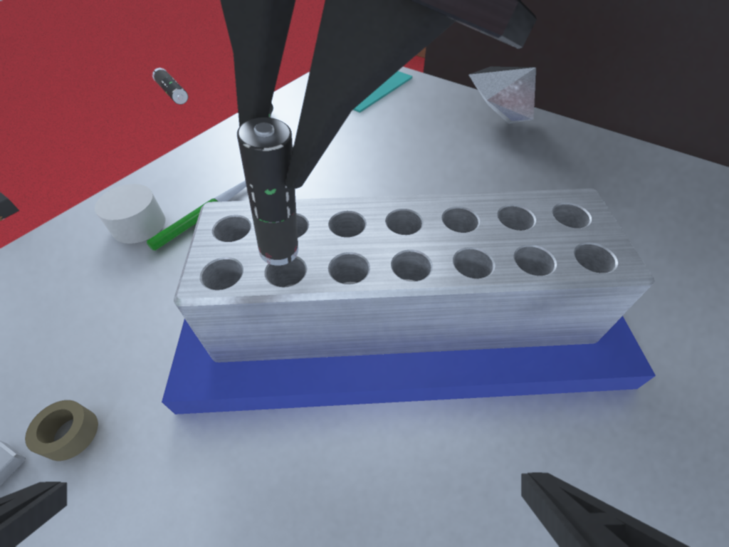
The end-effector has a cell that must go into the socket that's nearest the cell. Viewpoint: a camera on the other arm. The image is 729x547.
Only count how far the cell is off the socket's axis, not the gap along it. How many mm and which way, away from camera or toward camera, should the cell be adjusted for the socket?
1.0 mm toward the camera.
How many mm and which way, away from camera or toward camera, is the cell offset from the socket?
1.0 mm away from the camera.
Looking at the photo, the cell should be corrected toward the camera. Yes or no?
Yes
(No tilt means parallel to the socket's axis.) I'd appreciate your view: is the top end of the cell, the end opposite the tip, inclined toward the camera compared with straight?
Yes
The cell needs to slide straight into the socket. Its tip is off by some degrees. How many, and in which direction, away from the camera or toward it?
5 degrees, away from the camera.
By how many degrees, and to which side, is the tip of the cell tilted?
5° to the left
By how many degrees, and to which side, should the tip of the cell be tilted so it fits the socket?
5° to the right
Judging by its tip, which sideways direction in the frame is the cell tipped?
Left
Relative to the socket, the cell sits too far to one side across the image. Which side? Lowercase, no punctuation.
left
